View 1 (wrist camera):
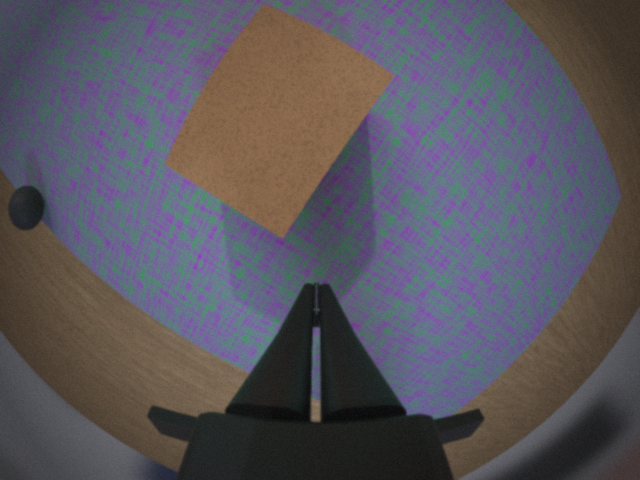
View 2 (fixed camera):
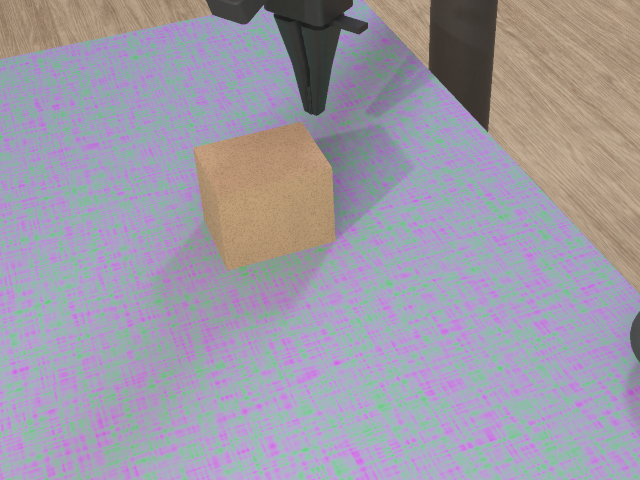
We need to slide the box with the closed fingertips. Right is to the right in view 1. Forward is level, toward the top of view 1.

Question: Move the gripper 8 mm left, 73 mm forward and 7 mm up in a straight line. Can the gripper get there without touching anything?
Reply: No
